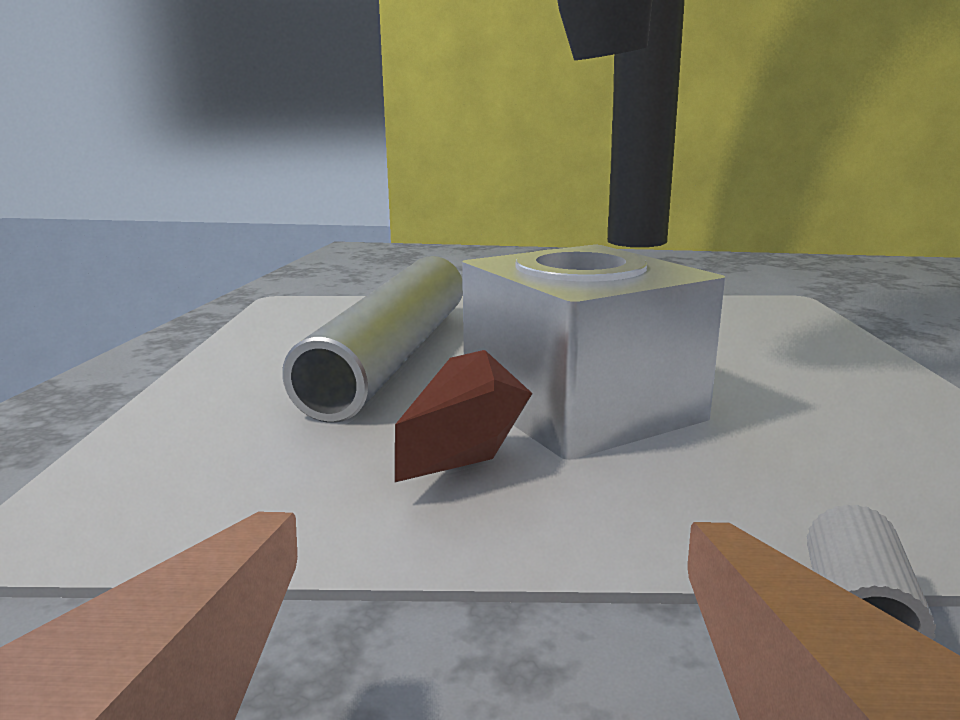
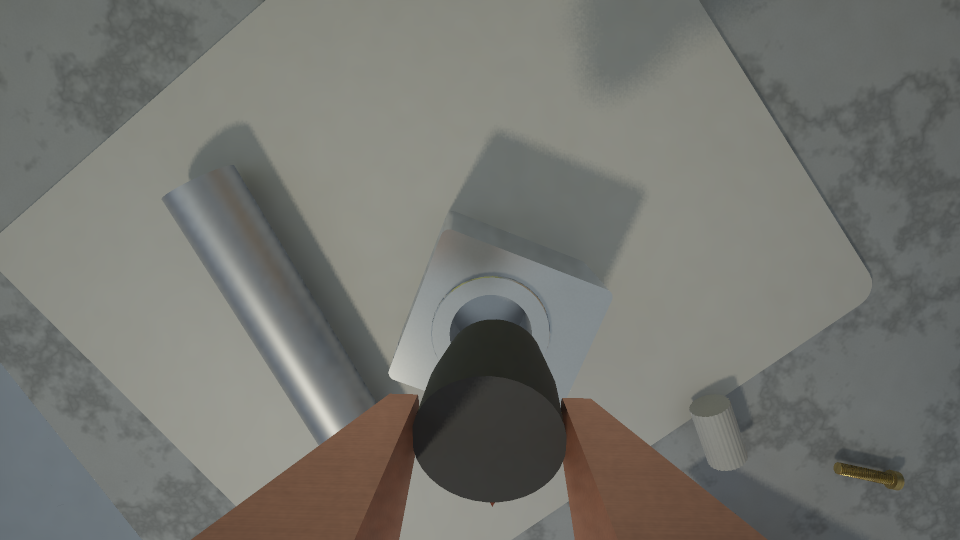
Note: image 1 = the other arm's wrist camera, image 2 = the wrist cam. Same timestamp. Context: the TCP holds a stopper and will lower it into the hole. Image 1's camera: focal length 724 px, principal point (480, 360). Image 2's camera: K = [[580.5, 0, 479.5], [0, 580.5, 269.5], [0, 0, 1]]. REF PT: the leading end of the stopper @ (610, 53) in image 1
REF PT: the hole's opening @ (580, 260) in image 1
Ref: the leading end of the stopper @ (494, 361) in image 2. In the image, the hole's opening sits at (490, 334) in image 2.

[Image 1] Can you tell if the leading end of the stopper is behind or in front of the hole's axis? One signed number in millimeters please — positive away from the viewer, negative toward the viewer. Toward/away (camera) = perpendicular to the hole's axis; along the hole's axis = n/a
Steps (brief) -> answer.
Image 1: leading end at (610, 53), hole at (580, 260)
Image 2: leading end at (494, 361), hole at (490, 334)
Let g be the gap along the axis, d the offset away from image 1's camera, and s the offset to the right in image 1
s ≈ 6.9 mm
In image 1 it looks 68.1 mm out along the axis: 0.98 g + 0.2 d = 68.1
In image 2 it looks 6.9 mm out along the axis: 0.34 g - 0.86 d - 0.38 s = 6.9
Solving: g = 66.4 mm, d = 15.2 mm
Answer: 15.2

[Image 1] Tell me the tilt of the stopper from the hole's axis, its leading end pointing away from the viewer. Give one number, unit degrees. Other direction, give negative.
6

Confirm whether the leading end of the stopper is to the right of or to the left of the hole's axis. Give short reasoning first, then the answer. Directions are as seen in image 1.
Leading end at (610, 53), hole at (580, 260)
Gap along the axis ≈ 66.4 mm
Pushed straight in, it lands at (600, 252)
Its miss has a component of 19.7 px to the right
Scale that way ≈ 2.86 px/mm
Offset = 19.7 / 2.86 = 6.9 mm
Answer: Right

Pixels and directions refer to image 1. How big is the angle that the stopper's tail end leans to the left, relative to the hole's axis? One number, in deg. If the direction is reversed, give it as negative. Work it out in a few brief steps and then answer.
Leading end at (610, 53)
10 mm back along its center line: (607, 20)
If it were straight, that would be at (611, 20)
The difference has a component of 4.7 px to the left
At about 3.1 px/mm, that's 4.7 / 3.1 = 1.5 mm
Its tail end leans asin(1.5 / 10) = 9° that way, so its leading end points to the right
Answer: 9
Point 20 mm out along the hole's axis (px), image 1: (582, 201)
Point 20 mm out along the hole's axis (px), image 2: (493, 354)
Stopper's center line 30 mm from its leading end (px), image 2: (488, 437)
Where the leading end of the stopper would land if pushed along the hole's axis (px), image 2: (486, 291)

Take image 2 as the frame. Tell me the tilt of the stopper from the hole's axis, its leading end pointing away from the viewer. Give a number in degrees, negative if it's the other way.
-9
